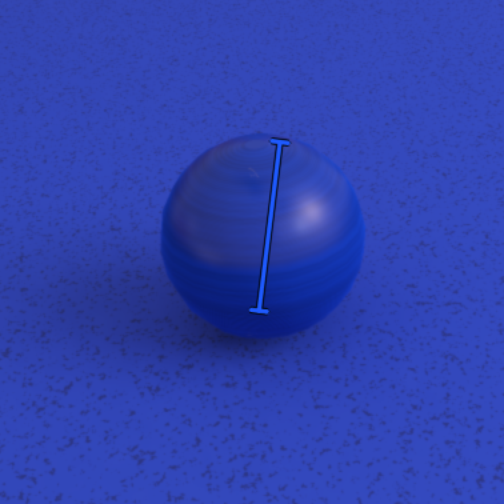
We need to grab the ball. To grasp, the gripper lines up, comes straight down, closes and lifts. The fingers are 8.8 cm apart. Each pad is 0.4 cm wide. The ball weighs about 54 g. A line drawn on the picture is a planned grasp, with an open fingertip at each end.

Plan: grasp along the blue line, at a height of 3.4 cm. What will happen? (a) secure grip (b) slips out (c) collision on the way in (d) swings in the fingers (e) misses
a
